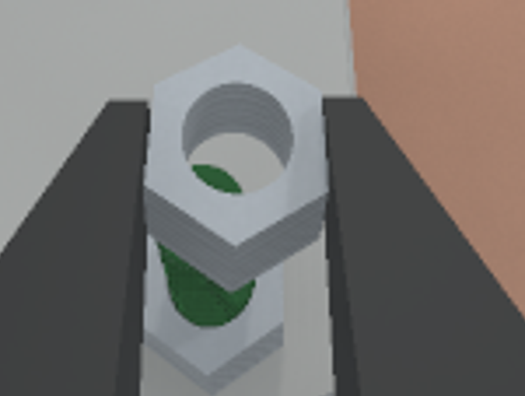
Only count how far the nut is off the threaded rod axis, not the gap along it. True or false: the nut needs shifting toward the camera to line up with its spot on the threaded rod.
False
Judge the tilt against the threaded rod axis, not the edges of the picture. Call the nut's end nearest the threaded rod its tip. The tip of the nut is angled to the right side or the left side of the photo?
It is angled to the left side.
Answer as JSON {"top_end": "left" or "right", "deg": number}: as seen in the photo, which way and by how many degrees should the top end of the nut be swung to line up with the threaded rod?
{"top_end": "left", "deg": 7}
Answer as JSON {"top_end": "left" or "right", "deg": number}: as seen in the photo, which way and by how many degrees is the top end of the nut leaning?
{"top_end": "right", "deg": 7}
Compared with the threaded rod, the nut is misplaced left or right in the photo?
Right
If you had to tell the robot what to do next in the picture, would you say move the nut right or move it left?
I'd say move it left.
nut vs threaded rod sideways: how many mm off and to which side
3.7 mm, right
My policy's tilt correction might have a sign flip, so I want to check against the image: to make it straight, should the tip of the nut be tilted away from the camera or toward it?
The tip should be tilted away from the camera.
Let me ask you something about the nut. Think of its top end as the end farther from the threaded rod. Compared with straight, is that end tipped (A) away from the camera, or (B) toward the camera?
A
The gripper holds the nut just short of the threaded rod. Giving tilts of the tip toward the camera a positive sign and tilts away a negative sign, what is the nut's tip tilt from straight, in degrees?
+5°
